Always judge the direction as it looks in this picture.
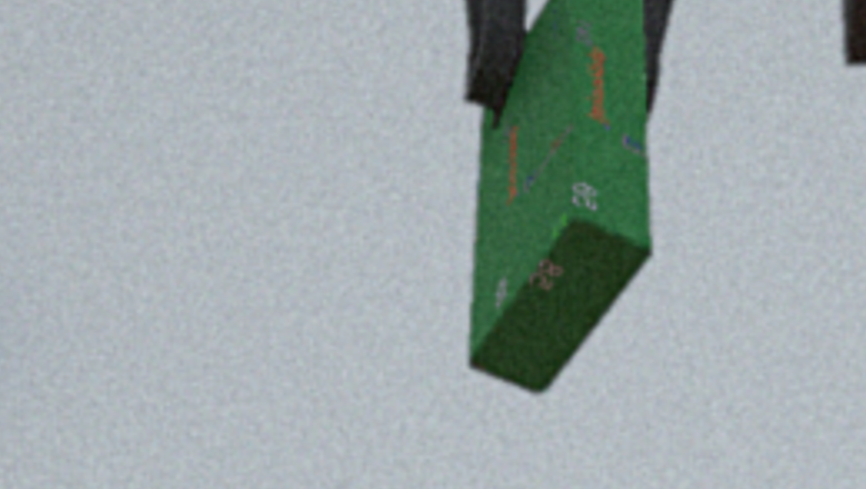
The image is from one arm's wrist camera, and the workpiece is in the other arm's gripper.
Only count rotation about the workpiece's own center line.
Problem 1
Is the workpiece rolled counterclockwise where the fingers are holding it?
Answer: no
